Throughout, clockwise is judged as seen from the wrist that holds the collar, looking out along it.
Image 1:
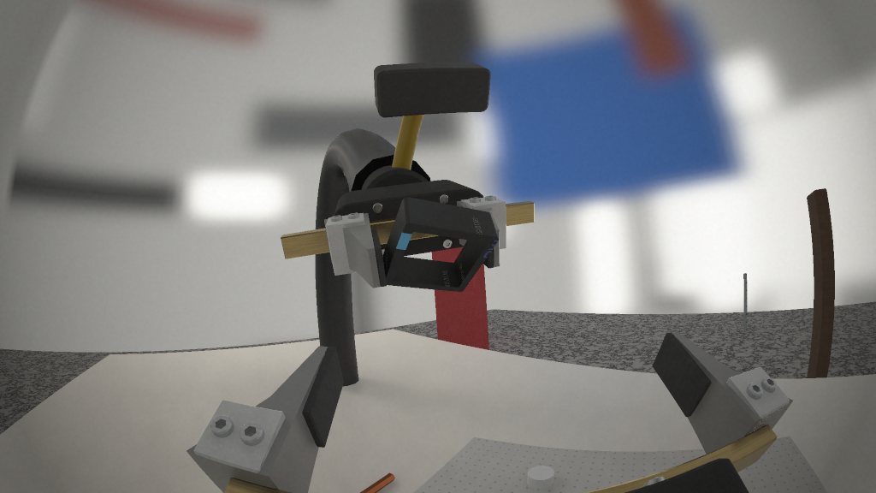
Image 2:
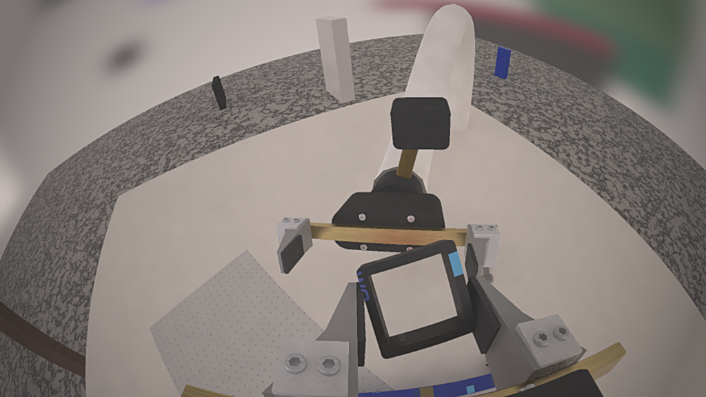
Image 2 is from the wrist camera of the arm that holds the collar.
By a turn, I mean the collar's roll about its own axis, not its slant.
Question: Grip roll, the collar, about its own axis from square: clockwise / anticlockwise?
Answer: anticlockwise
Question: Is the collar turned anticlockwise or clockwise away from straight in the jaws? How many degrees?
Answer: 16° anticlockwise
